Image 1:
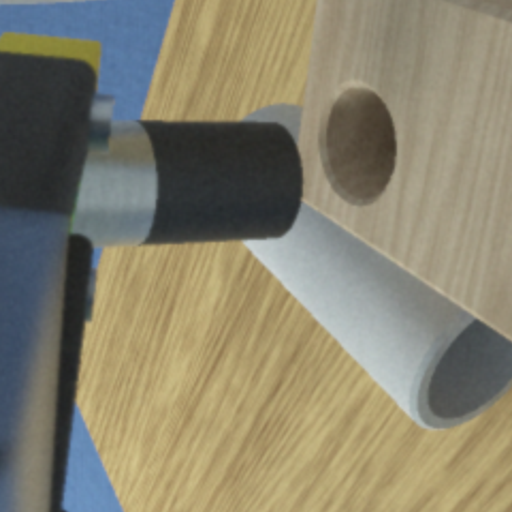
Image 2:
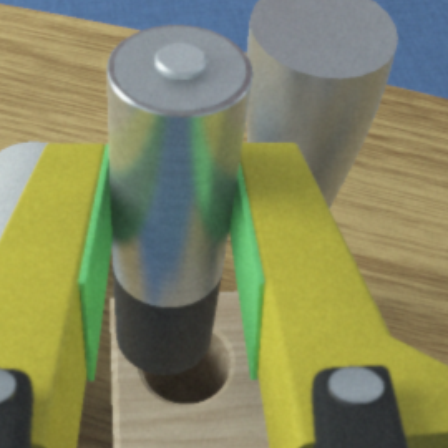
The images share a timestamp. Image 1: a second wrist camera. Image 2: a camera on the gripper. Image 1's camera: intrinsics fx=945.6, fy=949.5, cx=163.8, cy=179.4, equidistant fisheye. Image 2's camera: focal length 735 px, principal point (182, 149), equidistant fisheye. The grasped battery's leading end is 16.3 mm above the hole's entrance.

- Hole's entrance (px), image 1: (355, 143)
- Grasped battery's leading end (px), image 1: (274, 180)
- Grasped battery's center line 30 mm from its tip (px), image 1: (93, 184)
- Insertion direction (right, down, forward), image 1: [0.89, -0.09, 0.45]
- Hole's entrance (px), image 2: (186, 361)
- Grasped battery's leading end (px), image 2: (163, 333)
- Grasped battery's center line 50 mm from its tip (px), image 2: (175, 149)
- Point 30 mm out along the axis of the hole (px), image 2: (188, 292)
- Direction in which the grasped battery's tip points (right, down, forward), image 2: [-0.05, 0.70, 0.71]
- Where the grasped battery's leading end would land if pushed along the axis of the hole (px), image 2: (164, 367)
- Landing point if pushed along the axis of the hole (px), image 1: (355, 172)
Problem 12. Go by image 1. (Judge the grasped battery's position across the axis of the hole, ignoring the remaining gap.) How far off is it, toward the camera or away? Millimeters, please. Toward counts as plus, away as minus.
-1 mm
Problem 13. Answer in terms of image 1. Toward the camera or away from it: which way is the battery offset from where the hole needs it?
Away
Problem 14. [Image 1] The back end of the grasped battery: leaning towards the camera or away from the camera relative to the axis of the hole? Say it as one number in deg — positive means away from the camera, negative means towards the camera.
2.8
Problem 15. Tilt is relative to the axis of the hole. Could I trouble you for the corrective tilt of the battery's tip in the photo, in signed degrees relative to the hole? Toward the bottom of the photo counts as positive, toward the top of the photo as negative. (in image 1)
-4.0°
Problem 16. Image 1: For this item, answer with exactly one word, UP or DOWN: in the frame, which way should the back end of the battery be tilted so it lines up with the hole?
DOWN
